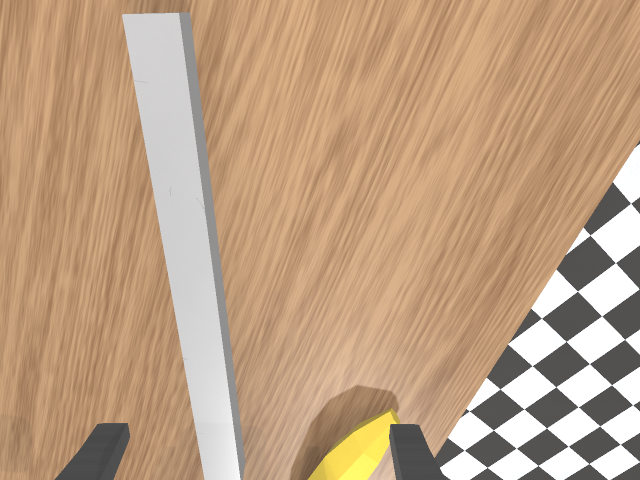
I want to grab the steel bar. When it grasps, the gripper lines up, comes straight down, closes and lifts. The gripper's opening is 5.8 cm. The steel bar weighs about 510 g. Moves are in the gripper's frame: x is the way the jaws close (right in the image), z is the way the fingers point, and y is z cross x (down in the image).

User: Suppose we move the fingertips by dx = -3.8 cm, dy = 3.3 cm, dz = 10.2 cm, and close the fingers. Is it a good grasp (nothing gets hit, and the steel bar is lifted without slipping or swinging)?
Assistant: Yes.

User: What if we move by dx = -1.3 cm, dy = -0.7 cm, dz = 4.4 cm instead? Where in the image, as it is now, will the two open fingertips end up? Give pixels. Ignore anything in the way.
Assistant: (132, 295) and (328, 297)

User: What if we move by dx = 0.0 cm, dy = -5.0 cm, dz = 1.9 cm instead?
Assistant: (125, 186) and (395, 190)

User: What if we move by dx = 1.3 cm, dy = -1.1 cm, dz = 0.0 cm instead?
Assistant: (181, 390) and (452, 391)

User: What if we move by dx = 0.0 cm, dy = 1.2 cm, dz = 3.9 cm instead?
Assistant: (177, 358) and (368, 359)

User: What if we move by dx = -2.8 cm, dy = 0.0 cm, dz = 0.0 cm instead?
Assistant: (2, 428) and (266, 429)

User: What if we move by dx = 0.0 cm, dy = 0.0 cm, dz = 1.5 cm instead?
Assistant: (149, 381) and (380, 382)

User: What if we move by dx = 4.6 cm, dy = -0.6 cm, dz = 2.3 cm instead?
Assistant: (334, 342) and (553, 344)
